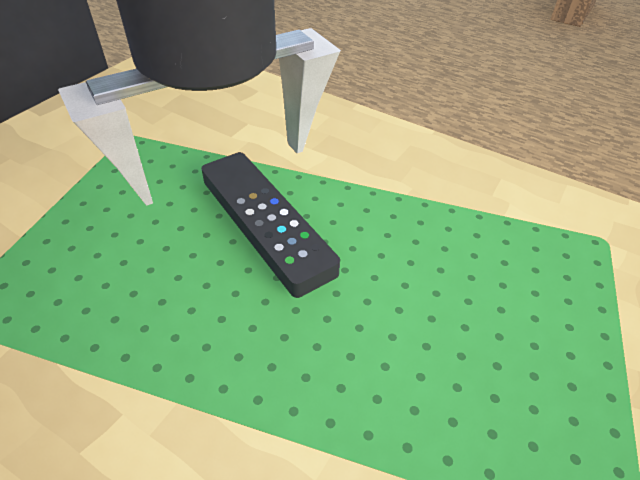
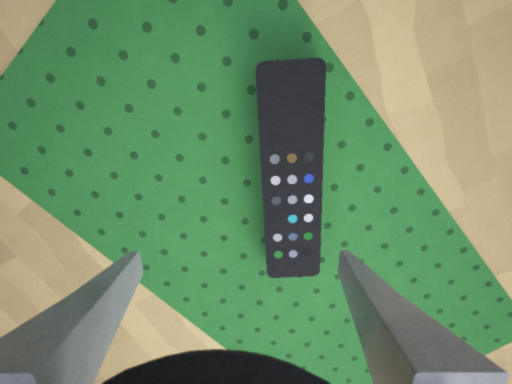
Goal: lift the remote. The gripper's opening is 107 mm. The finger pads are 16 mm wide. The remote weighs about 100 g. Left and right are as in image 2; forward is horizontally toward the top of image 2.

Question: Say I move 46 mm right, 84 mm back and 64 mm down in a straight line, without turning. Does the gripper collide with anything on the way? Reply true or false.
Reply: false
